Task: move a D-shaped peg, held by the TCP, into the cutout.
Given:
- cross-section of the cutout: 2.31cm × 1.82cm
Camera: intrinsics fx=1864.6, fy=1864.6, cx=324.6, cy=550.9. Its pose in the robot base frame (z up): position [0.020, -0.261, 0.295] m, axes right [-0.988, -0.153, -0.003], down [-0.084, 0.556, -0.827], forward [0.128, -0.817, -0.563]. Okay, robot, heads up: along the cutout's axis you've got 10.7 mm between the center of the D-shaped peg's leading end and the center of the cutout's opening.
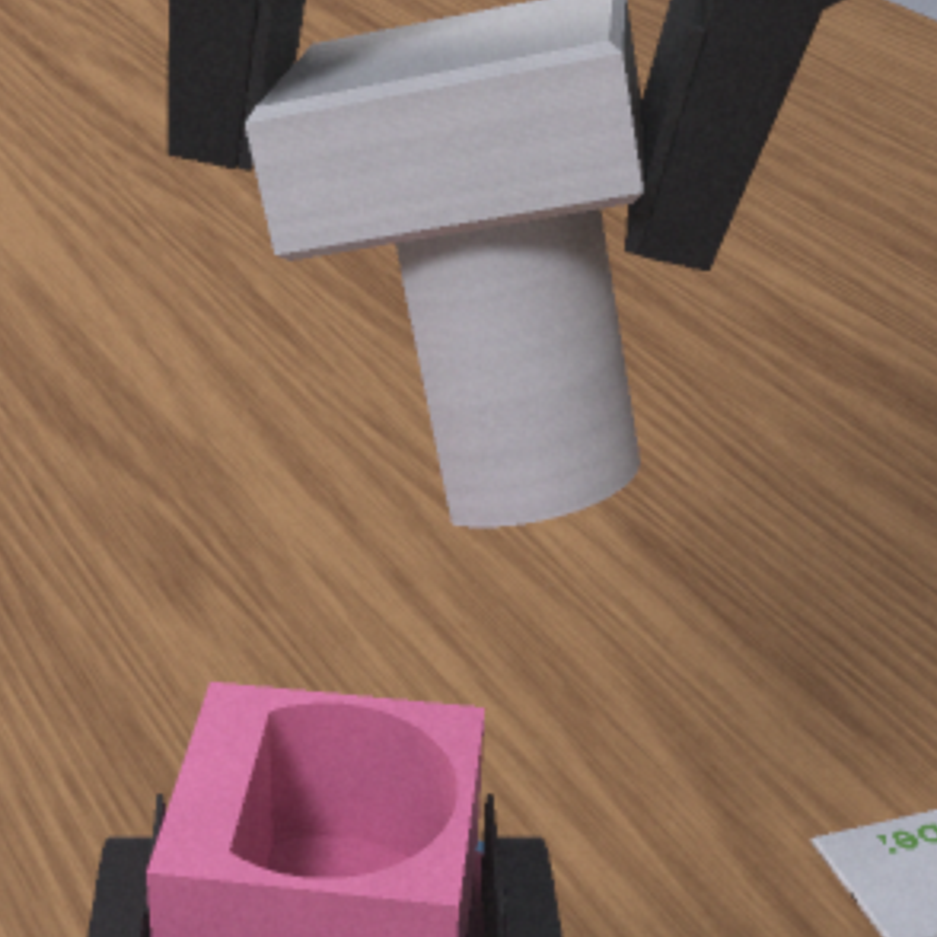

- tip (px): (525, 477)
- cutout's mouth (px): (325, 785)
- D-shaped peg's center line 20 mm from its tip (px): (489, 285)
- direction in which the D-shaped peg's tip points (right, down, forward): [0.21, 0.90, 0.39]
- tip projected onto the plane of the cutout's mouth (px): (519, 566)
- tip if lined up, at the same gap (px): (324, 688)
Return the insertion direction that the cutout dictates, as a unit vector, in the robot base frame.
[0.00, 0.01, -1.00]
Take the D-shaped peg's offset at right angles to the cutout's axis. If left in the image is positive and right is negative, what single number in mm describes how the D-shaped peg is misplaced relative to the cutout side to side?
-17.5 mm
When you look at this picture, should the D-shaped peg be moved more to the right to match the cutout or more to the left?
left
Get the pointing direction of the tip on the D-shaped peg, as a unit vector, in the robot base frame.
[-0.23, 0.15, -0.96]
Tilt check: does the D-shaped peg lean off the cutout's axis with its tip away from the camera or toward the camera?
toward
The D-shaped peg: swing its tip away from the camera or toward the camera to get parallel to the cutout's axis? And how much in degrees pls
10 degrees away
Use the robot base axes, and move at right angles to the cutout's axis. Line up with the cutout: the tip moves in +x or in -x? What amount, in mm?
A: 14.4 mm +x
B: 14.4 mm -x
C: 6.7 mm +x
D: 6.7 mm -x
A
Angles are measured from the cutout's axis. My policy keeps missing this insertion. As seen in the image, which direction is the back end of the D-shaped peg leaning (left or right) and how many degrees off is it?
Left, 13 degrees
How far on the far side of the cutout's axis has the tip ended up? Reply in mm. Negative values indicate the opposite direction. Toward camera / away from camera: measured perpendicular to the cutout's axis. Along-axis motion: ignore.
35.0
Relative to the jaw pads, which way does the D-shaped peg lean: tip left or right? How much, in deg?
23 degrees right
